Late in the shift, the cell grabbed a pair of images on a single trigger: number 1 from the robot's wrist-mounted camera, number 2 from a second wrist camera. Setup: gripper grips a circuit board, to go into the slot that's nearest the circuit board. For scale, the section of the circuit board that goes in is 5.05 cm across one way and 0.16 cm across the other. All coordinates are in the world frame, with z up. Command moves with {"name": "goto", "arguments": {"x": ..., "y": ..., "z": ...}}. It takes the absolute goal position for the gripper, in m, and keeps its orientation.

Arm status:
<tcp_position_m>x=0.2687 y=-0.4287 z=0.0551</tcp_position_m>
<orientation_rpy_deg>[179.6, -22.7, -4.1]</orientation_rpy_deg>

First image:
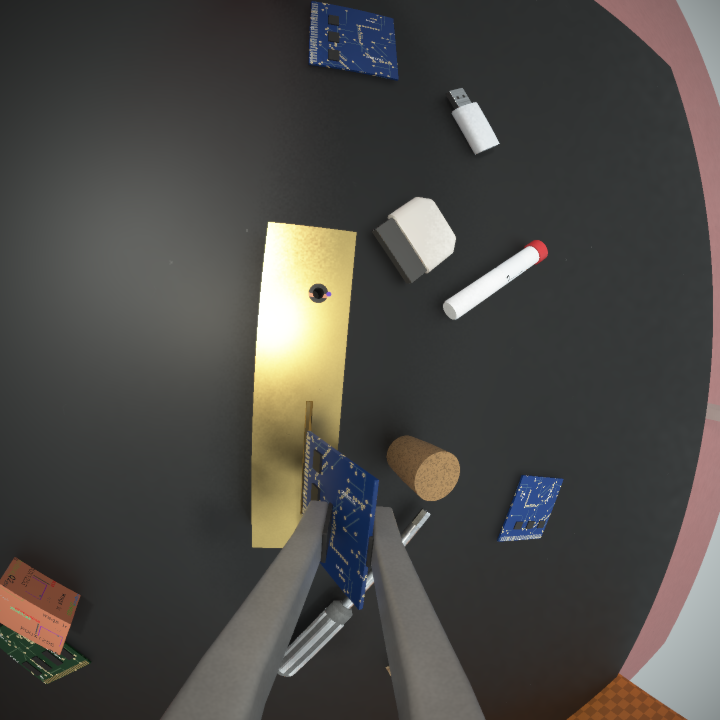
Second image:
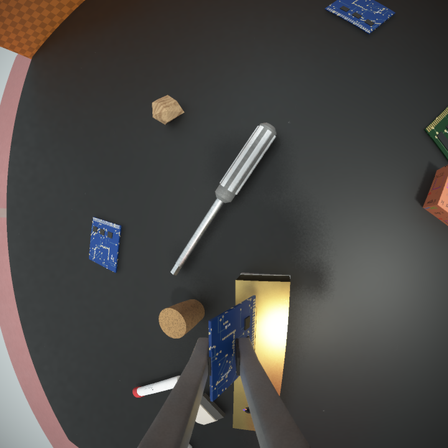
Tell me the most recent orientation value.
[179.6, -22.7, -4.1]
